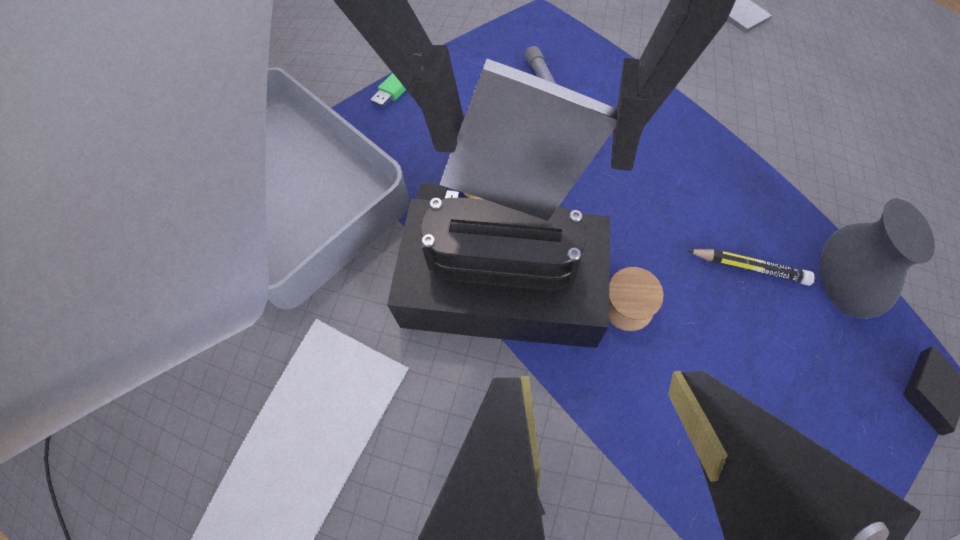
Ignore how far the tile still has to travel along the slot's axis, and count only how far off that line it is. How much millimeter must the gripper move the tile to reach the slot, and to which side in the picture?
4.3 mm to the right
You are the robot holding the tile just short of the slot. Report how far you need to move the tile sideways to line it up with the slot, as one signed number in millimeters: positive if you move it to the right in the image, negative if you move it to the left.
+4.3 mm
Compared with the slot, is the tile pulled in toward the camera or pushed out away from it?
Pushed out
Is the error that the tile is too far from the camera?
Yes
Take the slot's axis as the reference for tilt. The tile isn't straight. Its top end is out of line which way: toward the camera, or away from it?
away
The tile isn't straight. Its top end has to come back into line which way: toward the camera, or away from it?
toward
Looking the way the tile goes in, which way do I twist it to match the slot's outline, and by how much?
Counterclockwise, 4°
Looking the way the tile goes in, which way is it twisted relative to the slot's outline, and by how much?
Clockwise, 4°
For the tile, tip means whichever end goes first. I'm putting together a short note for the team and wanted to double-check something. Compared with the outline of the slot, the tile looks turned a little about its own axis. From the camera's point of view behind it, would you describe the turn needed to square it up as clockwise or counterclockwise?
Counterclockwise
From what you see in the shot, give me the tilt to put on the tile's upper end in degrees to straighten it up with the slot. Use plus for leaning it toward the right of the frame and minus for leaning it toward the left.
-19°
